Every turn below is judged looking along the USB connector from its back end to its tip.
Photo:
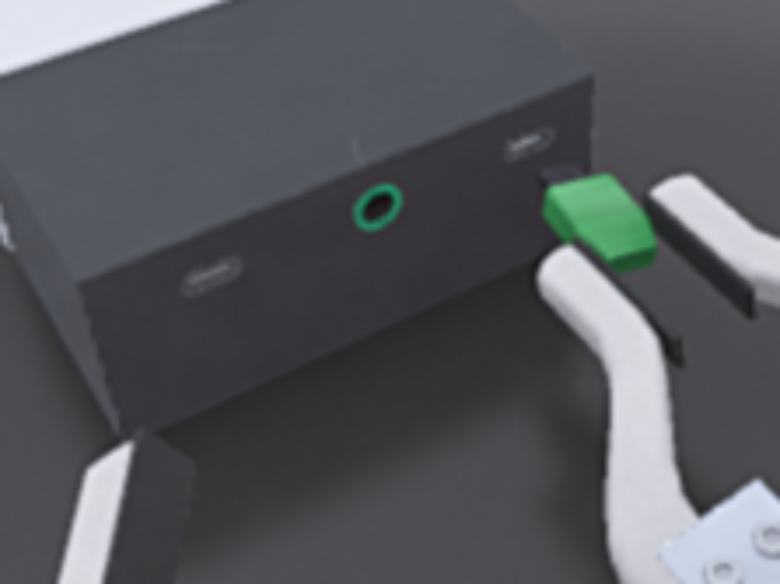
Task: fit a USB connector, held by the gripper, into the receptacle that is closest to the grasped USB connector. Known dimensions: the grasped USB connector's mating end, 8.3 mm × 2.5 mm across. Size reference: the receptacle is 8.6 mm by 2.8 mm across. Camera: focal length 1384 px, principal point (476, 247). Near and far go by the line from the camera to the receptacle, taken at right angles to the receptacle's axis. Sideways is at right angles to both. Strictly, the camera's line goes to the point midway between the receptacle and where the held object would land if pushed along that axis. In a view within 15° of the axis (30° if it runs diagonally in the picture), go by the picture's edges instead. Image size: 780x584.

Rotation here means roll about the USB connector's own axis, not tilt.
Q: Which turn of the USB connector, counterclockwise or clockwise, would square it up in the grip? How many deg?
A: Counterclockwise, 19°
